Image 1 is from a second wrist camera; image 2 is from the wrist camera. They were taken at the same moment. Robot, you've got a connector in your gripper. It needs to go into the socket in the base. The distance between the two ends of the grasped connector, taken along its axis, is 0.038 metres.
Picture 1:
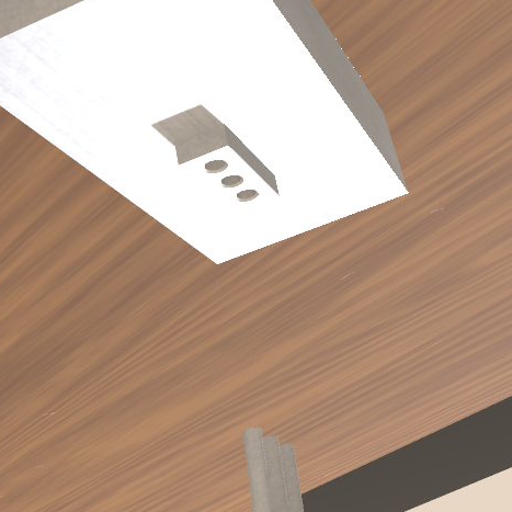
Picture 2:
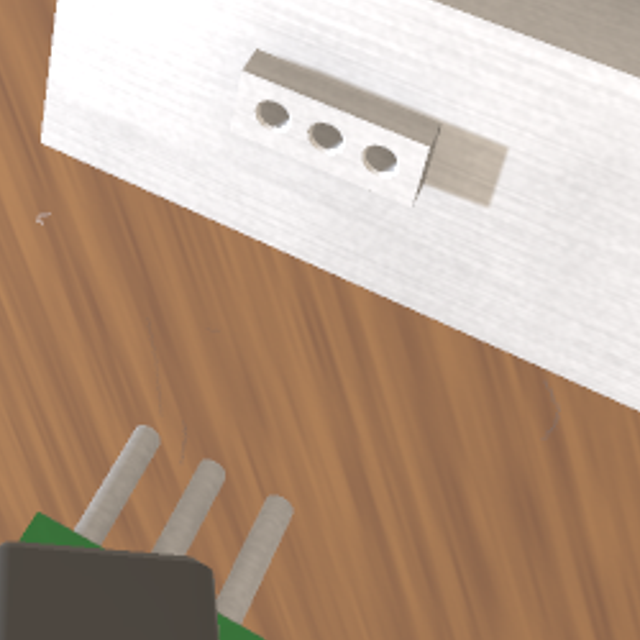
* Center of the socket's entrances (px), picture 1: (231, 181)
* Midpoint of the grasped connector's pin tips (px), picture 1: (269, 438)
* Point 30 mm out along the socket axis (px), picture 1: (273, 394)
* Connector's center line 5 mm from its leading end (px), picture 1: (275, 484)
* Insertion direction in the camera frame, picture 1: [-0.21, -0.82, 0.54]
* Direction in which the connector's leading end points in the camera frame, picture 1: [-0.16, -0.83, 0.53]
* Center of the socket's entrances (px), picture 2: (326, 138)
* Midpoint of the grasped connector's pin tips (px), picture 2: (212, 470)
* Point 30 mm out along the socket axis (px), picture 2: (188, 378)
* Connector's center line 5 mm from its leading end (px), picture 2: (183, 524)
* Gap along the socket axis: 36.1 mm
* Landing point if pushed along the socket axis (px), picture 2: (375, 161)
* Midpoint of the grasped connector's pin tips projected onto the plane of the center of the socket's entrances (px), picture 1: (218, 167)

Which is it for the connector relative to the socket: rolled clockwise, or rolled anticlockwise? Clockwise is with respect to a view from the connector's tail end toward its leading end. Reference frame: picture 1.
Clockwise

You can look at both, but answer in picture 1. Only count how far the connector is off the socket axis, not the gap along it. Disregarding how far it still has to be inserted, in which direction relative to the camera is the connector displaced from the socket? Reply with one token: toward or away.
toward

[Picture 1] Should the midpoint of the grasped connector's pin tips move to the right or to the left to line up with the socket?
Right

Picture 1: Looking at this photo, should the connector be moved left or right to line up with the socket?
It should be moved right.

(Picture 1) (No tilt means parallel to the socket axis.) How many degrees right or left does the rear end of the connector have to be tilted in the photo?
2° right.

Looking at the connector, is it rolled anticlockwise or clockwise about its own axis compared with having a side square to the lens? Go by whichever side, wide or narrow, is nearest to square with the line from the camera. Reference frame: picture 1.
Anticlockwise
